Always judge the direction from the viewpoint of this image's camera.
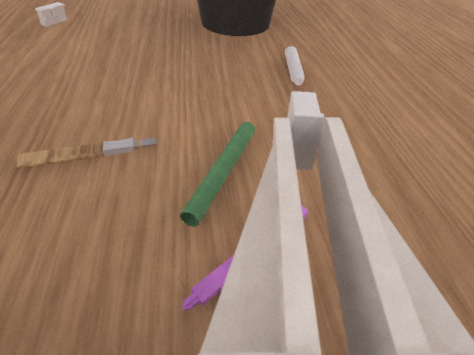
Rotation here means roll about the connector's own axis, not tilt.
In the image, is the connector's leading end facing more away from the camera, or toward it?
away
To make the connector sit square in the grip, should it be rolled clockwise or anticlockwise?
anticlockwise
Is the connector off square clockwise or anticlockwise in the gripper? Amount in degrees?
4° clockwise
